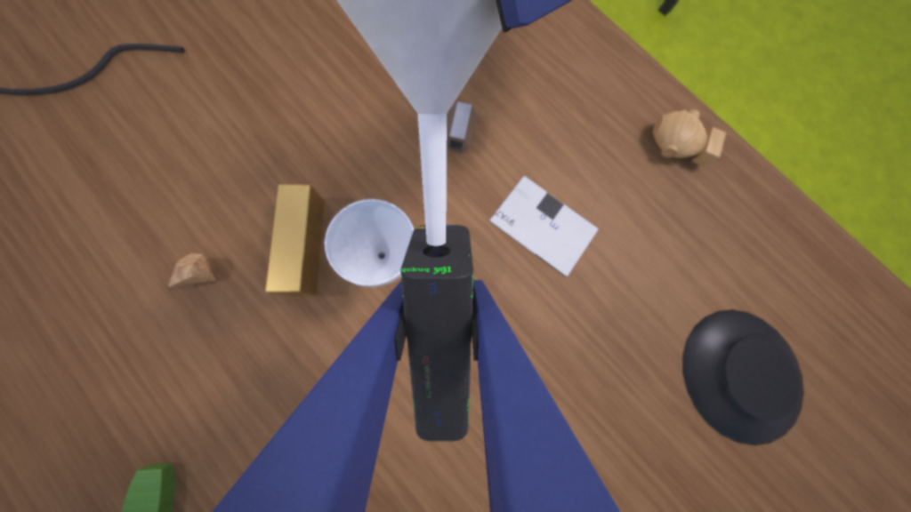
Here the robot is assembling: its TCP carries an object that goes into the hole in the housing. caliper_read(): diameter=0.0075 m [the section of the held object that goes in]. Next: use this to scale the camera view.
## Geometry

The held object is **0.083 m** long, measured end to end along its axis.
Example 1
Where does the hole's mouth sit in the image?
(436, 251)

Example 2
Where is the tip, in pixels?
(436, 241)

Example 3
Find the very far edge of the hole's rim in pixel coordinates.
(436, 245)

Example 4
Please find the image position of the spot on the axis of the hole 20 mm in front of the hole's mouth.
(434, 189)

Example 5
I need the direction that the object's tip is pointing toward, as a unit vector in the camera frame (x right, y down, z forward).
[0.00, 0.89, 0.45]

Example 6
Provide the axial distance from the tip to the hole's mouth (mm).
3.3 mm

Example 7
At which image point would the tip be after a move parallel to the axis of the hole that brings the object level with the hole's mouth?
(436, 251)
